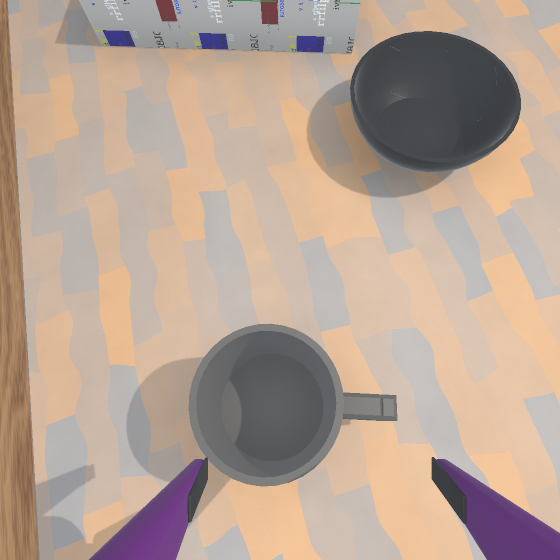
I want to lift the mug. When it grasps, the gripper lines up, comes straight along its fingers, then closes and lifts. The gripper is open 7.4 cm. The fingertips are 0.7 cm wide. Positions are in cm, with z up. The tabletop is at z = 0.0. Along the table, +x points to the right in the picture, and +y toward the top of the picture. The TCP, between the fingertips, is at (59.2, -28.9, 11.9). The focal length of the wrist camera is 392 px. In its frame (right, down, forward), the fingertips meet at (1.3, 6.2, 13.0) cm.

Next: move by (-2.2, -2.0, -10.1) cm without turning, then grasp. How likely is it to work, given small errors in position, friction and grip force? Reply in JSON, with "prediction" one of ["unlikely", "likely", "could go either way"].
{"prediction": "unlikely"}
